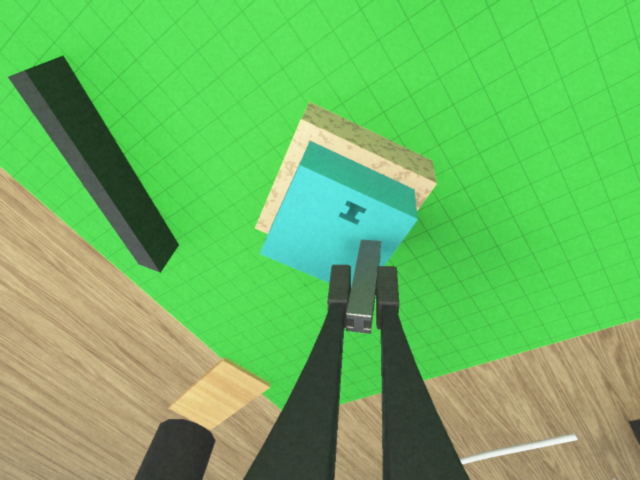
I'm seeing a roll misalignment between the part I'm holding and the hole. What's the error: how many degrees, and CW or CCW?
26° CCW
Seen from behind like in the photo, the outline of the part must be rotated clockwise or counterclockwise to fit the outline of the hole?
clockwise
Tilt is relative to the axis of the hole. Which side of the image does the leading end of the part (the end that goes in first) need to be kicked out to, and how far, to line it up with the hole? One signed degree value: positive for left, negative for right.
3°
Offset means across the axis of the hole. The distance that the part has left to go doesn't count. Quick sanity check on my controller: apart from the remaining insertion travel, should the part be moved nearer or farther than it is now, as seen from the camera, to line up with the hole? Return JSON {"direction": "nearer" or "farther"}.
{"direction": "nearer"}
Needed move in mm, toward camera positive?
16 mm
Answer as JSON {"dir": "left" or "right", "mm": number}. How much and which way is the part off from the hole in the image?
{"dir": "right", "mm": 9}
